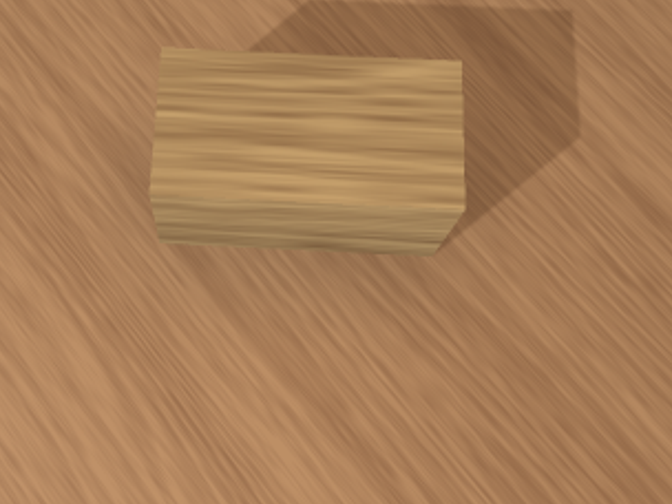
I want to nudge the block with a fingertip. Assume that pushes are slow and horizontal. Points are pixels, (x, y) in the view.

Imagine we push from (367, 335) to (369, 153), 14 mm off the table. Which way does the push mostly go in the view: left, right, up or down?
up

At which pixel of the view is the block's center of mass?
(302, 156)

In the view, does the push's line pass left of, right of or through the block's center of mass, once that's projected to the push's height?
Right of it

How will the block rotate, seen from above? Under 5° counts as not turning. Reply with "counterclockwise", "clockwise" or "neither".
counterclockwise
